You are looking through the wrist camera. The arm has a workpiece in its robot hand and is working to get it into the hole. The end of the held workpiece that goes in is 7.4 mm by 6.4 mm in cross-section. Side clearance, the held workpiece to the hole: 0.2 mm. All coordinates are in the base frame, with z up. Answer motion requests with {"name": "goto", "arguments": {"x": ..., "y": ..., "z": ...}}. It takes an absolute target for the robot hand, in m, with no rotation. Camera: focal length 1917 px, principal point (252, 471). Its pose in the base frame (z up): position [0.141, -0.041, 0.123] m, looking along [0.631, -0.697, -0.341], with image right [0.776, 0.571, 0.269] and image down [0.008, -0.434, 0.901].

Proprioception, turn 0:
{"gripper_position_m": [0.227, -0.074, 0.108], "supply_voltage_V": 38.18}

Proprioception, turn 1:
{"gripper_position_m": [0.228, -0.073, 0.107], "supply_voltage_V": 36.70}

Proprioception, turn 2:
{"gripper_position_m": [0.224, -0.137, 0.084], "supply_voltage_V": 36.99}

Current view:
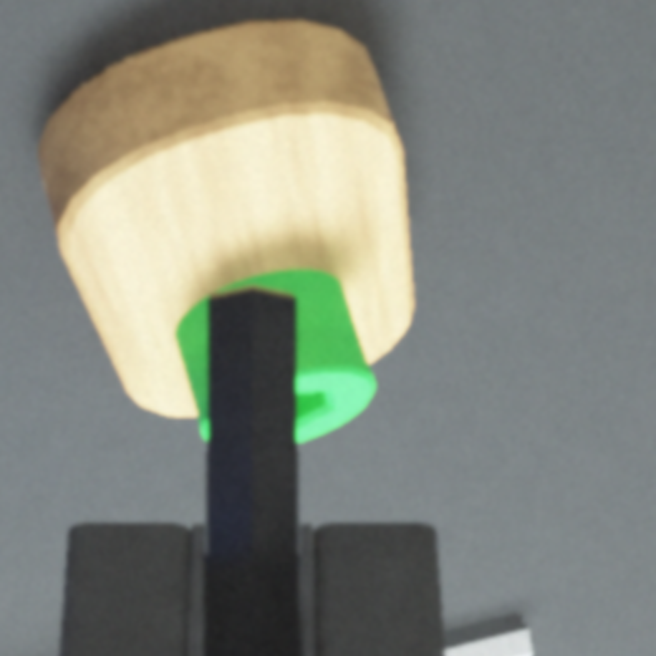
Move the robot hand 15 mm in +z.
{"name": "goto", "arguments": {"x": 0.224, "y": -0.137, "z": 0.099}}

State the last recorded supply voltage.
36.99 V

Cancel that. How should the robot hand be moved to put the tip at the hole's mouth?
{"name": "goto", "arguments": {"x": 0.244, "y": -0.158, "z": 0.082}}
